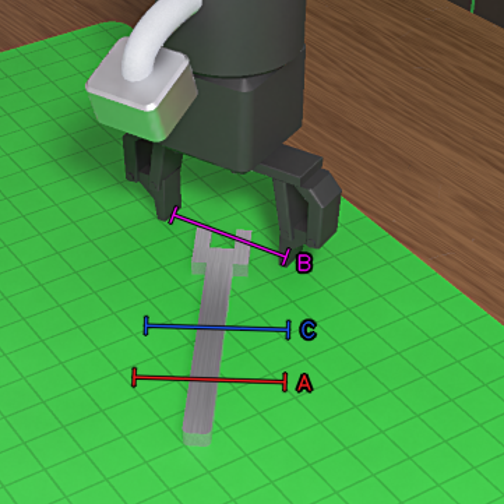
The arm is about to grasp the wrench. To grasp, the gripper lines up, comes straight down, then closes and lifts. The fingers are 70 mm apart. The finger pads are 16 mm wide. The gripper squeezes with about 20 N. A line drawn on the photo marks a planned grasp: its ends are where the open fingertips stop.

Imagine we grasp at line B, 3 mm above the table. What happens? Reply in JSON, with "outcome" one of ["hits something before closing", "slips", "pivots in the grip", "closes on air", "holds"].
{"outcome": "pivots in the grip"}
